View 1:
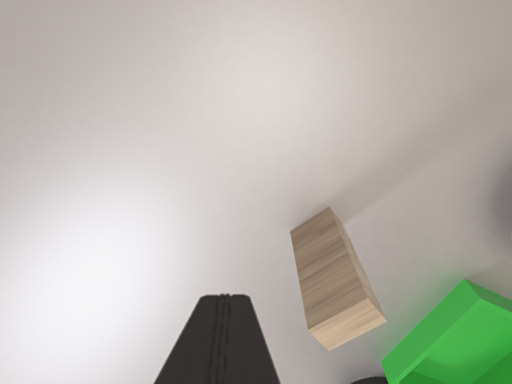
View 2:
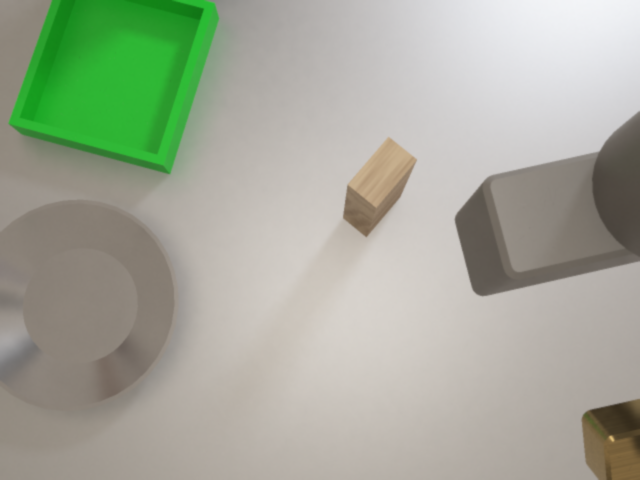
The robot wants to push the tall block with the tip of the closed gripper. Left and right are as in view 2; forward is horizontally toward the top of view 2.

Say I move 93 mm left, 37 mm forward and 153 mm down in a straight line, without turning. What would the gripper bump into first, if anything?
The tall block
